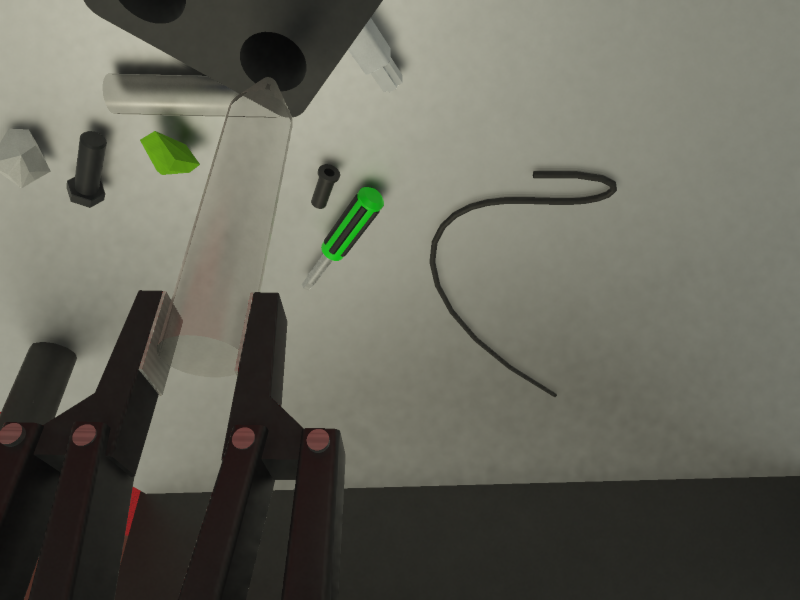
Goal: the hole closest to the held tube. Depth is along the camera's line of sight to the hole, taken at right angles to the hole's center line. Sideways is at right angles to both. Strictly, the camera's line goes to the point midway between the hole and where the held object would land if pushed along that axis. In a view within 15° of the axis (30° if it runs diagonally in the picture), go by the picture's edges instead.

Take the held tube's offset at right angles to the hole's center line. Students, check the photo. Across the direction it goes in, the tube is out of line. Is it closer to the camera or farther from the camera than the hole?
Closer
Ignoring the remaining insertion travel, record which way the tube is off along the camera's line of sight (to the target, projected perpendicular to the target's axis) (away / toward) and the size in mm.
Toward, 0.9 mm
